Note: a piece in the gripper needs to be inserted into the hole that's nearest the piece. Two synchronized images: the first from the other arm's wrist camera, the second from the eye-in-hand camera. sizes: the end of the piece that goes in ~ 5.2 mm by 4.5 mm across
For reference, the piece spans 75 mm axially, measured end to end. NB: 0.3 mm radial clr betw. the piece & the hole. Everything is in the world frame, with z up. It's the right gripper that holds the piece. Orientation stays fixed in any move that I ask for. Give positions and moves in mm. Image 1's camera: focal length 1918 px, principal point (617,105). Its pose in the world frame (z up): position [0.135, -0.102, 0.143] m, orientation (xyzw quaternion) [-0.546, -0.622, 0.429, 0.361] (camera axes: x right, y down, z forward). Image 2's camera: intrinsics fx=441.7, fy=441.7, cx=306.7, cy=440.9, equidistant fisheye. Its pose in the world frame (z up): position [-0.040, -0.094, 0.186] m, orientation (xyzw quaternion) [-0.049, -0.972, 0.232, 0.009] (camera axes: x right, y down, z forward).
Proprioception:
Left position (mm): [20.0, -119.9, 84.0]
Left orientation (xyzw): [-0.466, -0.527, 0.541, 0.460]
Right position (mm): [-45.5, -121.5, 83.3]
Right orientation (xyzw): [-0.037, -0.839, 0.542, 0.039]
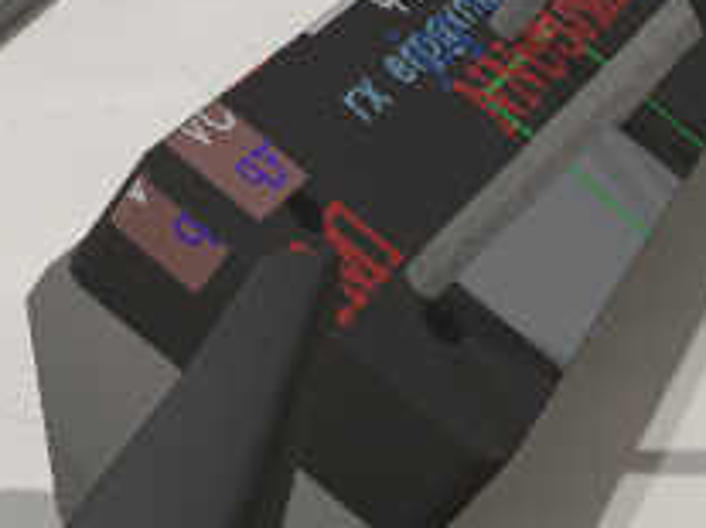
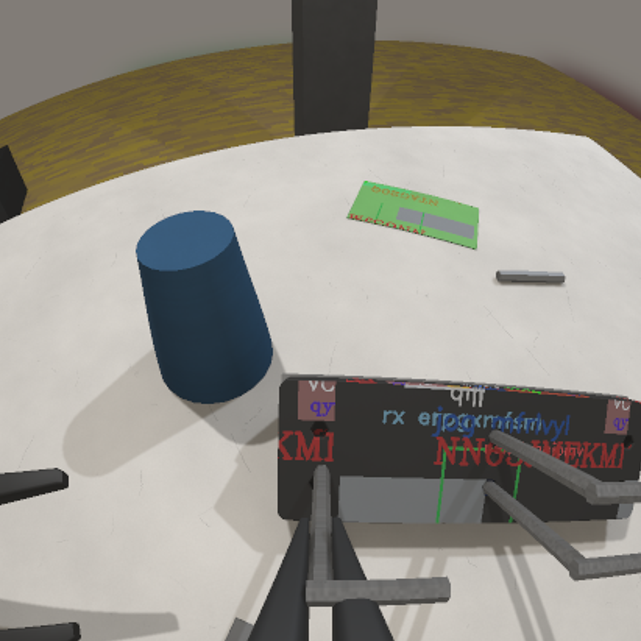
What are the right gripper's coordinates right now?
[-45.5, -121.5, 83.3]
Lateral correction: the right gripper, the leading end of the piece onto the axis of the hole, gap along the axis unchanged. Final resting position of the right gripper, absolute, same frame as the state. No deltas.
[-43.8, -117.7, 80.1]
